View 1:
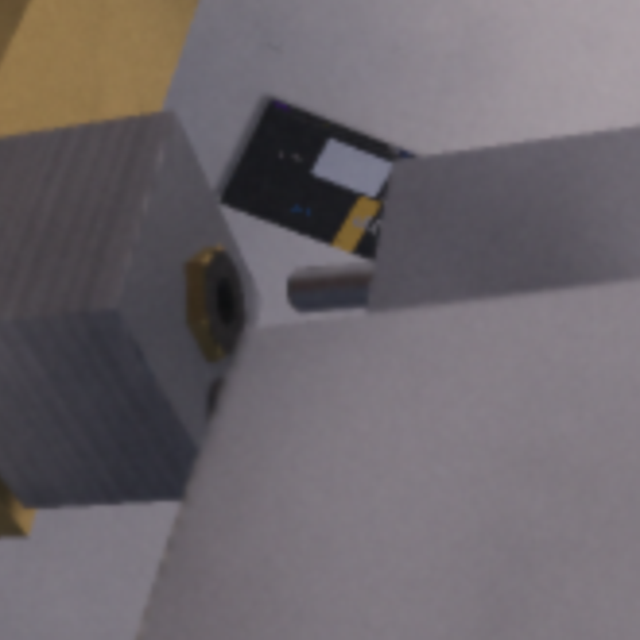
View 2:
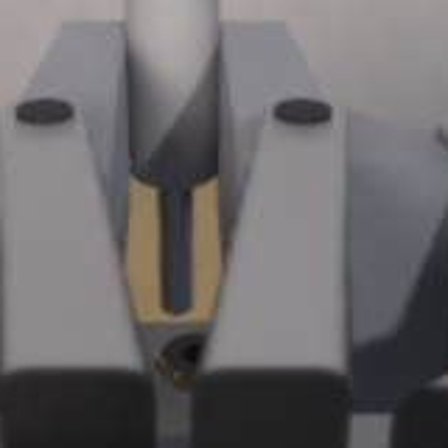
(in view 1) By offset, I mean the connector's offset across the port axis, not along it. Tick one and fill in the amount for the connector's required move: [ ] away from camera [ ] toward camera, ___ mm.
Away from camera, 4 mm
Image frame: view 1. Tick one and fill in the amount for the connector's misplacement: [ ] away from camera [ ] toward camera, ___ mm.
Toward camera, 4 mm
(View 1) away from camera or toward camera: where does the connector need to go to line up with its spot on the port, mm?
away from camera, 4 mm
